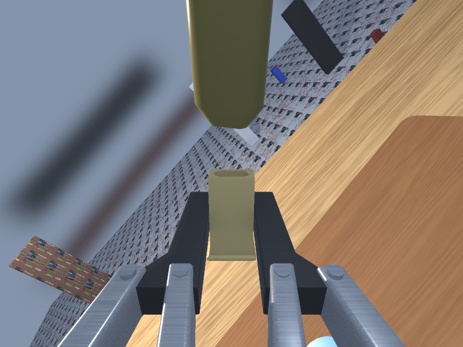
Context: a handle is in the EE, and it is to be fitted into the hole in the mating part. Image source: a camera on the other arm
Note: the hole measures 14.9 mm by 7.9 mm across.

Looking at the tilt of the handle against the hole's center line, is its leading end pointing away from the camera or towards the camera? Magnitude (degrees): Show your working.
If it were straight, the handle would be seen about 82° from end-on
It's seen about 60° from end-on
Its back end leans 82 - 60 = 22° towards the camera, so its leading end points away from the camera
So: Away, 22°
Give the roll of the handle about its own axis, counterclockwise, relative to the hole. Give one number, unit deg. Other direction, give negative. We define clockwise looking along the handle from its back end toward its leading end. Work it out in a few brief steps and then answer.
Across its leading end, its midline runs from x=209, y=120 to x=248, y=125
Matched to the hole, that would run from x=209, y=122 to x=248, y=123
So it's rolled about 13° clockwise
So: -13
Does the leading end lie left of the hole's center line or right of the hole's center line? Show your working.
Leading end at x=229, y=122, hole at x=231, y=173
Gap along the axis ≈ 28.7 mm
Pushed straight in, it lands at x=229, y=248
Its miss has a component of 2.0 px left
Scale that way ≈ 3.08 px/mm
Offset = 2.0 / 3.08 = 0.6 mm
So: Left
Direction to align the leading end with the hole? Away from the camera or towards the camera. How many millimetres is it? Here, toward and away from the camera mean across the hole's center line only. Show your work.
Leading end at x=229, y=122, hole at x=231, y=173
Gap along the axis ≈ 28.7 mm
Pushed straight in, it lands at x=229, y=248
Its miss has a component of 68.7 px towards the camera
Scale that way ≈ 1.3 px/mm
Offset = 68.7 / 1.3 = 52.8 mm
So: Away, 52.8 mm
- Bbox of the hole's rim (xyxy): [213, 170, 249, 176]
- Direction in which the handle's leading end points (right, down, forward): [0.00, 0.76, 0.65]
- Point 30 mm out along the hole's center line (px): x=231, y=99
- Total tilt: 22°
